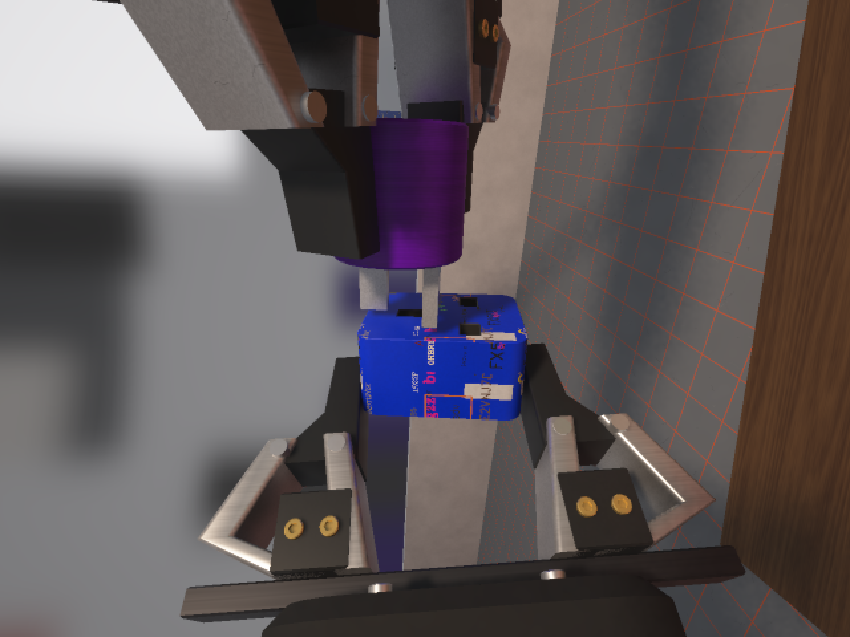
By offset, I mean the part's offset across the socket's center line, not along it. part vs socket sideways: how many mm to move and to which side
12 mm, right
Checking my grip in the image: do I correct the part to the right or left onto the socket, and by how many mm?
Right, 12 mm
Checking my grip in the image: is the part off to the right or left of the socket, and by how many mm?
Left, 12 mm
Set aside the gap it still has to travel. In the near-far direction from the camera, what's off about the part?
It's too near the camera.
